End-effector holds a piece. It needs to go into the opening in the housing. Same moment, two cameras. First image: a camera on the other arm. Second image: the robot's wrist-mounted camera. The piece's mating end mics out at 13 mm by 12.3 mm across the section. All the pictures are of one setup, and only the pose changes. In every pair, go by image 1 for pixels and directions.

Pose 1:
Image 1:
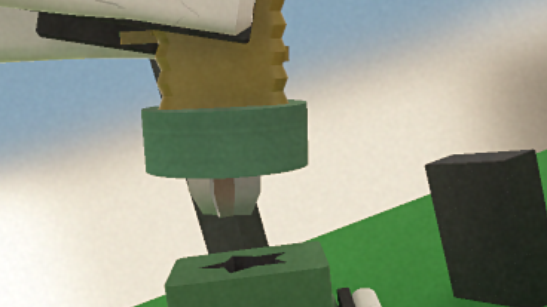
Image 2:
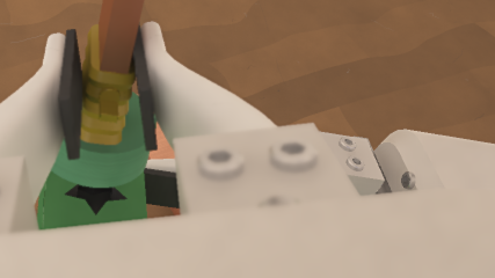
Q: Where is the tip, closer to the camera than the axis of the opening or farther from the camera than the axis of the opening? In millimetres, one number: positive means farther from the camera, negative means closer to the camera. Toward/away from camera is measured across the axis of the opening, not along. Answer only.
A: 3
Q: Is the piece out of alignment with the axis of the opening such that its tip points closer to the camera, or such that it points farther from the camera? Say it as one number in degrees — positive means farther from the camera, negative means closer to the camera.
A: 3
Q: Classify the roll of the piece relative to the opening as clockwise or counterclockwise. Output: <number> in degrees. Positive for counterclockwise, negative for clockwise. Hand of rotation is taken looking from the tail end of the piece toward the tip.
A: 0
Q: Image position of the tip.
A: (229, 212)
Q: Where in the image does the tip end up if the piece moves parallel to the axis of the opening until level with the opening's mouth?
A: (236, 260)

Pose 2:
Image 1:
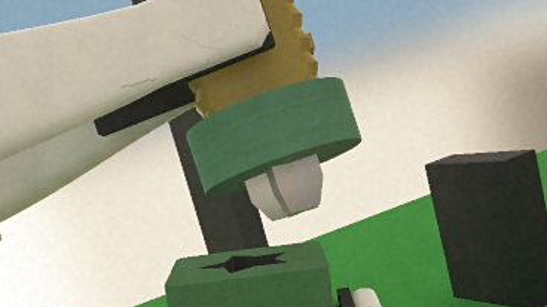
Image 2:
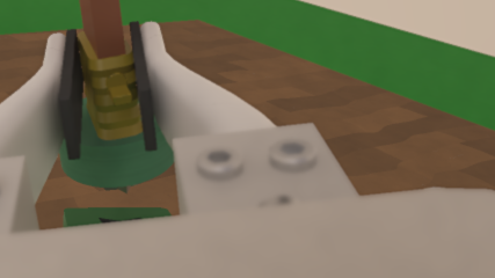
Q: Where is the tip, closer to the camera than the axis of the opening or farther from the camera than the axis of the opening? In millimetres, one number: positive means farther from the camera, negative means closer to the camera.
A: -1
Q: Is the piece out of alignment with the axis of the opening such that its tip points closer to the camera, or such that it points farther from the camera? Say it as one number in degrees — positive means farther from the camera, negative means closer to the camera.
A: -12
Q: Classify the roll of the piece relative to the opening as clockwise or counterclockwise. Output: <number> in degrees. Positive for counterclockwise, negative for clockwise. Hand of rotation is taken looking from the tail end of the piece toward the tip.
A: 2
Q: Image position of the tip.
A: (298, 212)
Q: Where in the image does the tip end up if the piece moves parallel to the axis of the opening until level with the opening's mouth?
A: (303, 255)

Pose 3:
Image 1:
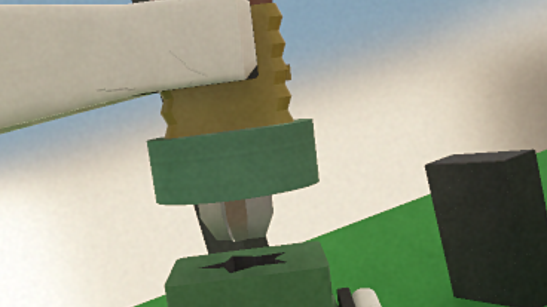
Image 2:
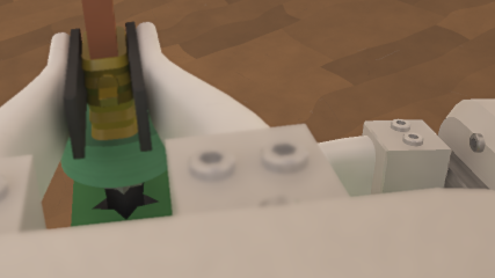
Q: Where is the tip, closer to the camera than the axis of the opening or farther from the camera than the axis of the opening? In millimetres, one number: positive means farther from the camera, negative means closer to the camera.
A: 0
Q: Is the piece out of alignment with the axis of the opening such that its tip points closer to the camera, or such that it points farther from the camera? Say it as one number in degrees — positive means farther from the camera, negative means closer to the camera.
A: 0
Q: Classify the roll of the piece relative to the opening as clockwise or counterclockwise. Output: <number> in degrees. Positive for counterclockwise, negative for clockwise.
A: 0
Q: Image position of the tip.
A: (243, 237)
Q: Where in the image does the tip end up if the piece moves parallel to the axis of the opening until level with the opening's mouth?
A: (247, 262)

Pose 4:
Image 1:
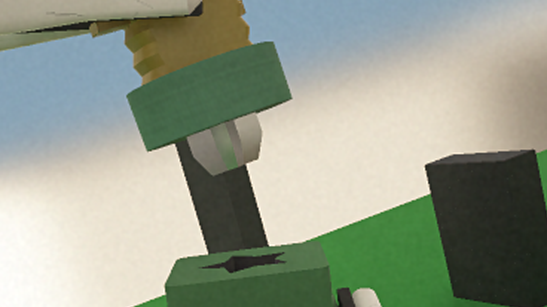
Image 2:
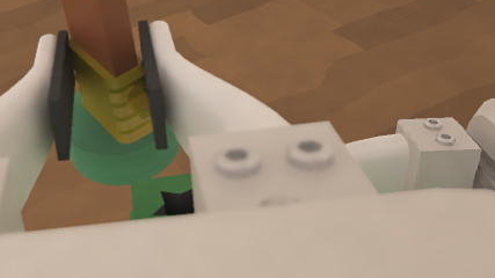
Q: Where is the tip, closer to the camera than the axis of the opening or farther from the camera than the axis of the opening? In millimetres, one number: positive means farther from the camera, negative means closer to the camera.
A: 12
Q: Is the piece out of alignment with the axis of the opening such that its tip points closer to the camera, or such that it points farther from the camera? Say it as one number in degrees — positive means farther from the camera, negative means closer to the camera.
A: -3
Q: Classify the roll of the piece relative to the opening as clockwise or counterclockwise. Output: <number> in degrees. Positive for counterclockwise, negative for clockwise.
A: 29
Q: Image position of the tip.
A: (234, 167)
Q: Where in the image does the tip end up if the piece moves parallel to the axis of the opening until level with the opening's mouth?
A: (245, 250)
